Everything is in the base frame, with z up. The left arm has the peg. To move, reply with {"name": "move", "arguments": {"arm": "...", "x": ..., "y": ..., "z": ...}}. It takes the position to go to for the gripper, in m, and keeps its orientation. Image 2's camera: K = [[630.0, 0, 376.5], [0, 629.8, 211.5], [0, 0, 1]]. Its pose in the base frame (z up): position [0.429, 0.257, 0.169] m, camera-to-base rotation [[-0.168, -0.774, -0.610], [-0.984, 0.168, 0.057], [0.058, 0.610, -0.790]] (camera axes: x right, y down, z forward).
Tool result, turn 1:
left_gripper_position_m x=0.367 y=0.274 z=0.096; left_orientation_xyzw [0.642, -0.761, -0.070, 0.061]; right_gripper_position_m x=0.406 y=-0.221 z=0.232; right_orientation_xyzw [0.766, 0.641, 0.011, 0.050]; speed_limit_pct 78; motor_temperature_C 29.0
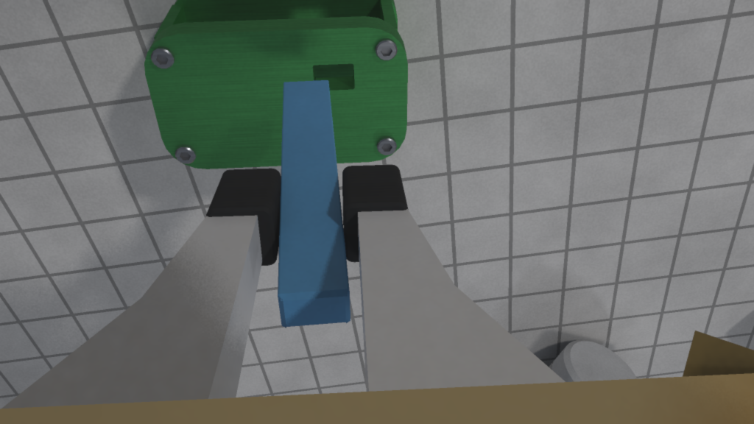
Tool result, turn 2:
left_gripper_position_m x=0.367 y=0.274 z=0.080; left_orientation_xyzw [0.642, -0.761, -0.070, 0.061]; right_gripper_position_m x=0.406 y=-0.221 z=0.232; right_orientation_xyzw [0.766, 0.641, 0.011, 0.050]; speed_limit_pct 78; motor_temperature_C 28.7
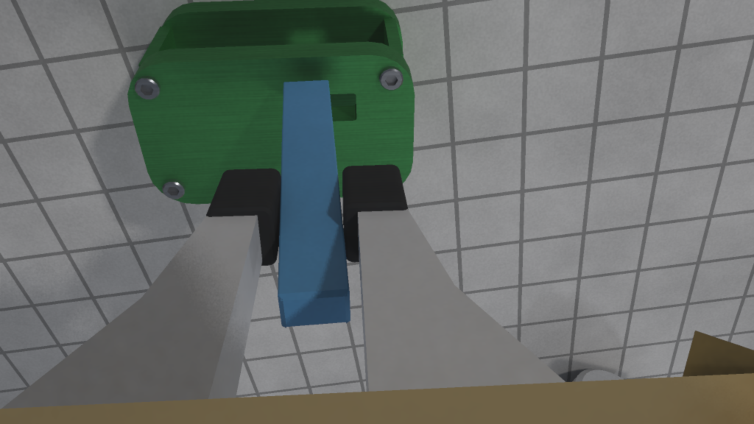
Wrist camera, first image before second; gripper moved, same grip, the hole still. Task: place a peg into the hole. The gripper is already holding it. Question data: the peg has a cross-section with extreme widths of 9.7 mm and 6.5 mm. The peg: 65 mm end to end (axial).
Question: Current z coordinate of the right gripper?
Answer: 0.232 m
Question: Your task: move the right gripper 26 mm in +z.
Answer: {"name": "move", "arguments": {"arm": "right", "x": 0.406, "y": -0.221, "z": 0.258}}
